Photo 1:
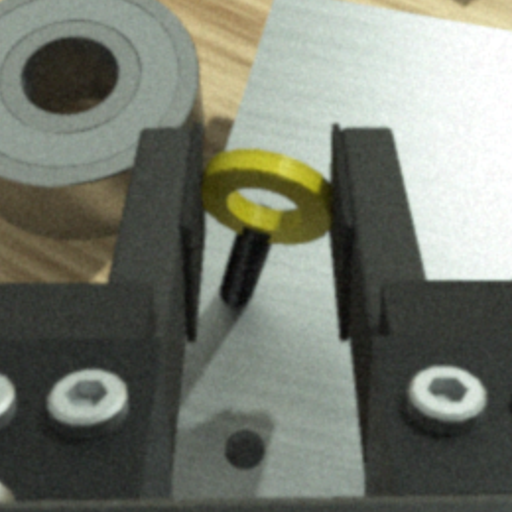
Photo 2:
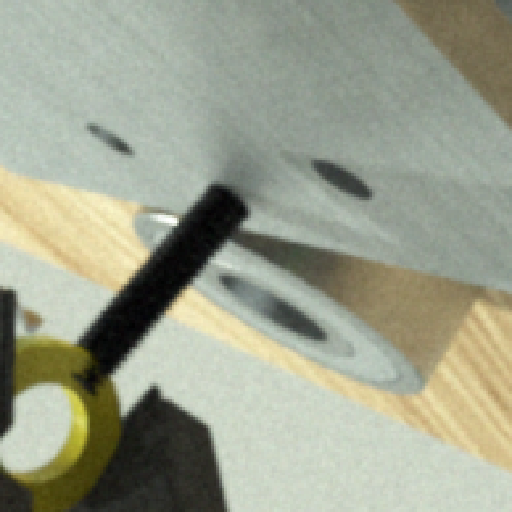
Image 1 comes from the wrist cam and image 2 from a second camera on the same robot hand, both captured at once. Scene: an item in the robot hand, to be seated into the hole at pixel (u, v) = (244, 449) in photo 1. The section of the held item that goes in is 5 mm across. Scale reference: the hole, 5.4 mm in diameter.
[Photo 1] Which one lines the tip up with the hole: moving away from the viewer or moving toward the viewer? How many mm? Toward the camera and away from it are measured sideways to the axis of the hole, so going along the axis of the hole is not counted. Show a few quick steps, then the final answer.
Photo 1: tip at [235, 292], hole at [244, 449]
Photo 2: tip at [230, 199], hole at [342, 179]
Let g be the gap along the axis, d the offset away from photo 1's camera, and s the offset to the right in photo 1
s ≈ 0.2 mm
In photo 1 it looks 21.7 mm out along the axis: 0.28 g + 0.96 d = 21.7
In photo 2 it looks 6.6 mm out along the axis: 0.96 g + 0.27 d - 0.1 s = 6.6
Solving: g = 0.6 mm, d = 22.4 mm
So: 22.4 mm toward
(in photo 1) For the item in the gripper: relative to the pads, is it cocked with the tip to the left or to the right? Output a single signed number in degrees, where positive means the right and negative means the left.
-9
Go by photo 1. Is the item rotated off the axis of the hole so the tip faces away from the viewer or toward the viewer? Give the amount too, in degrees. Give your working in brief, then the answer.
Tip at [235, 292]
30 mm back along its center line: [269, 192]
If it were straight, that would be at [228, 185]
The difference has a component of 7.5 px toward the viewer
At about 7.28 px/mm, that's 7.5 / 7.28 = 1.0 mm
Its tail end leans asin(1.0 / 30) = 2° that way, so its tip points away from the viewer
So: 2 degrees away
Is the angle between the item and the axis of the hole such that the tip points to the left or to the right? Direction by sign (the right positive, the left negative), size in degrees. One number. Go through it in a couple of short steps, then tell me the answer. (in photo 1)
Tip at [235, 292]
30 mm back along its center line: [269, 192]
If it were straight, that would be at [228, 185]
The difference has a component of 40.6 px to the right
At about 8.44 px/mm, that's 40.6 / 8.44 = 4.8 mm
Its tail end leans asin(4.8 / 30) = 9° that way, so its tip points to the left
So: -9
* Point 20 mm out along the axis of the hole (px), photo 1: [241, 399]
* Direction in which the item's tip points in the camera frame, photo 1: [-0.18, 0.51, 0.84]
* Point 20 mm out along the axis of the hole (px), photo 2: [207, 398]
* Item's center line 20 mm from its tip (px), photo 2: [93, 360]
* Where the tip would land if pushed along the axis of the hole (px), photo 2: [233, 194]
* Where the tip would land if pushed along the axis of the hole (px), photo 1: [235, 294]
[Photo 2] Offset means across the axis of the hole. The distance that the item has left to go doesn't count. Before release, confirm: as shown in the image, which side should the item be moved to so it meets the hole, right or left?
Right
